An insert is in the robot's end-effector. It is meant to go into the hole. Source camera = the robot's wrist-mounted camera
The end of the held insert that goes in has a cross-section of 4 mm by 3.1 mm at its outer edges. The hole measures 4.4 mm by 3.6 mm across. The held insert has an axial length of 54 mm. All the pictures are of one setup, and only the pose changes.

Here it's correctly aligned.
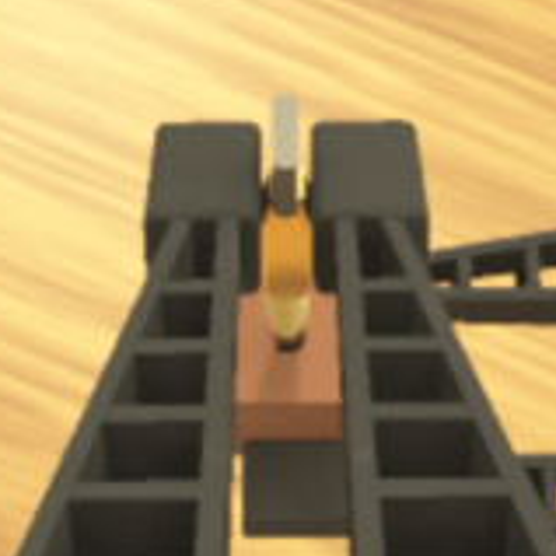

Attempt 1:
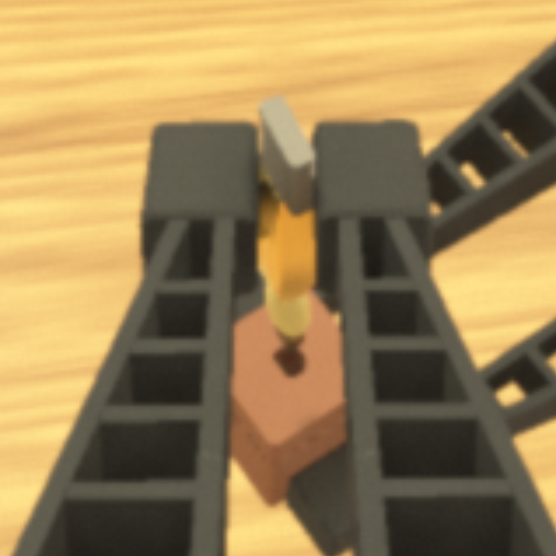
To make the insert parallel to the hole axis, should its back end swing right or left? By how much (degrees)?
1.3° right
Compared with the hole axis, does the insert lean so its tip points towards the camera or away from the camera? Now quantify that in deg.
5.0° away

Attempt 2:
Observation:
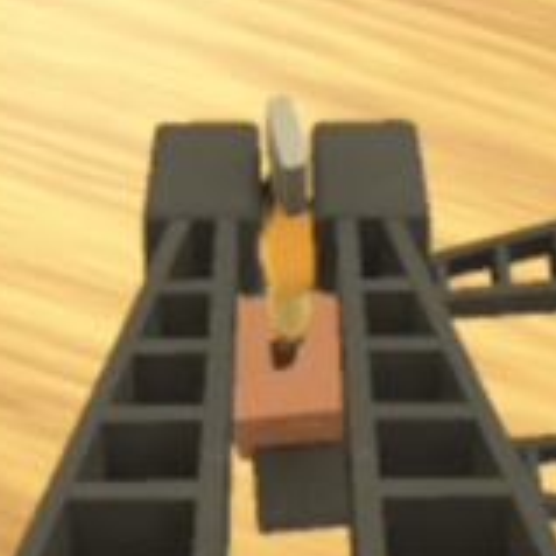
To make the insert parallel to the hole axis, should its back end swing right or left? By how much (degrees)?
3.8° left
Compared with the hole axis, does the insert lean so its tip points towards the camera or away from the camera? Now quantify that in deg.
1.4° towards

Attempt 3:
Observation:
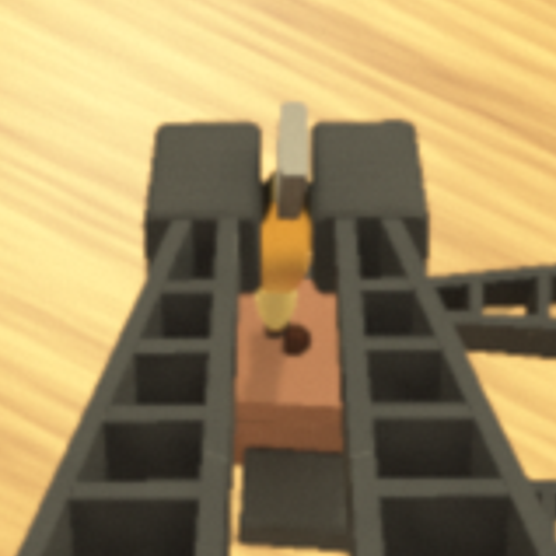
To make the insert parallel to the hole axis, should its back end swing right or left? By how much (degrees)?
2.4° left
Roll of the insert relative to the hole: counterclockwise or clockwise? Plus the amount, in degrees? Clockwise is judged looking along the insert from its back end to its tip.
3.9° counterclockwise
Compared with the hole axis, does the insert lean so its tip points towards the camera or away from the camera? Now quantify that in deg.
6.3° away

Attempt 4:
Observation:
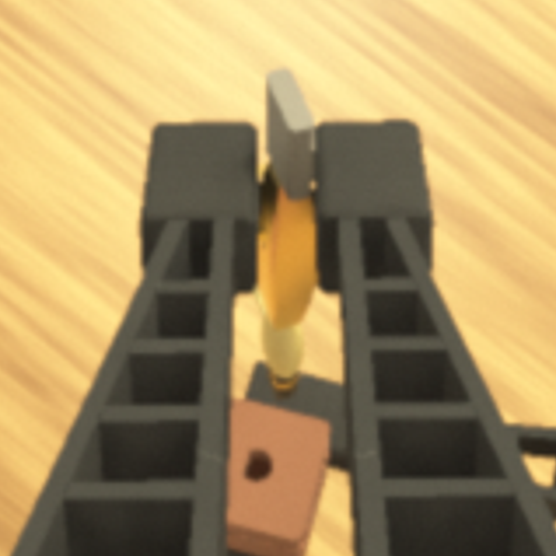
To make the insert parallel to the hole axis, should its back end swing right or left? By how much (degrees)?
1.8° left
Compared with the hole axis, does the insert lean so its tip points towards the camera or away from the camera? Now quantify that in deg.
10.1° towards

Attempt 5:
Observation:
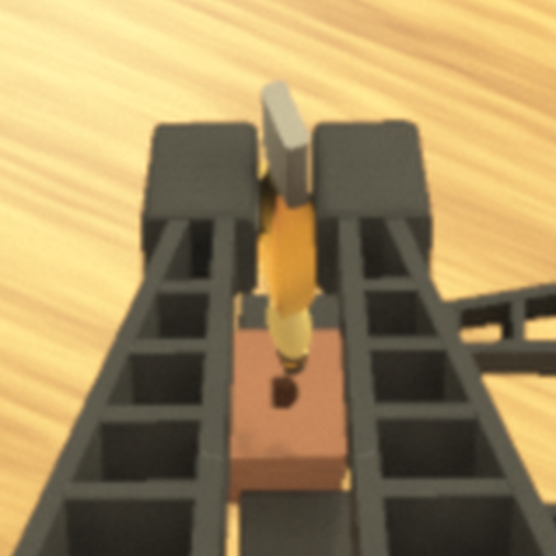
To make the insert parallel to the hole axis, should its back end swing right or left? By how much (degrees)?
0.3° right
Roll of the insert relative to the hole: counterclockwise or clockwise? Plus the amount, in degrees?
20.1° counterclockwise
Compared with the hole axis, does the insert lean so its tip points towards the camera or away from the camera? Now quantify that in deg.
5.3° towards

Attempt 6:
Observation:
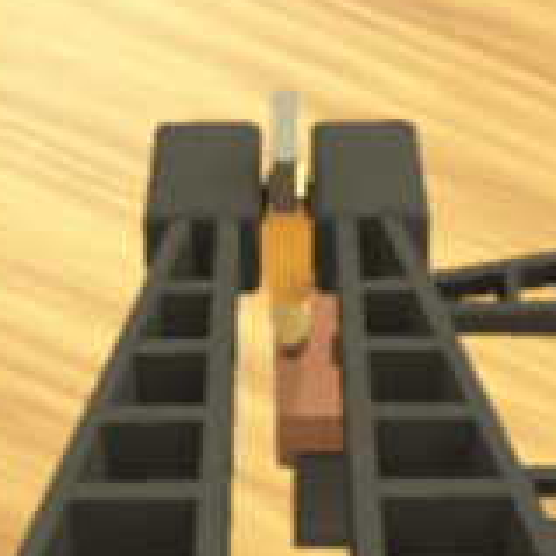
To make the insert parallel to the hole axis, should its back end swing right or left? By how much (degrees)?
0.6° right
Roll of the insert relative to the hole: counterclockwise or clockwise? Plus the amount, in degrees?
0.0°
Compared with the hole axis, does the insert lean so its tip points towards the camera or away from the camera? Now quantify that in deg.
1.7° towards

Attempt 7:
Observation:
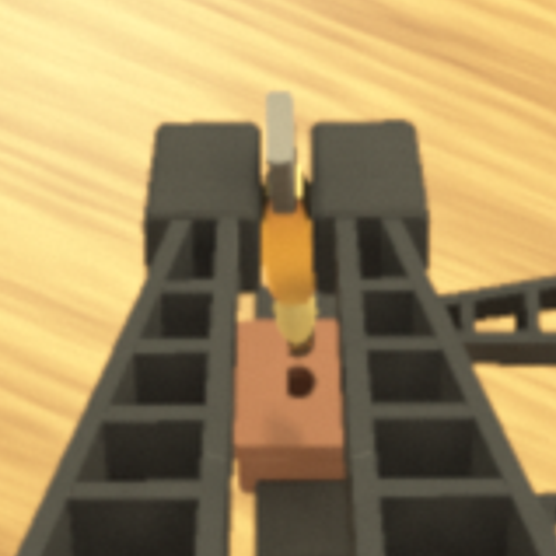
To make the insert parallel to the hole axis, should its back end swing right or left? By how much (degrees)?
2.0° right
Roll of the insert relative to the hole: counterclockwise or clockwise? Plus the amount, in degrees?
0.0°
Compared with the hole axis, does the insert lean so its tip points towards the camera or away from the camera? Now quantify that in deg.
1.4° towards
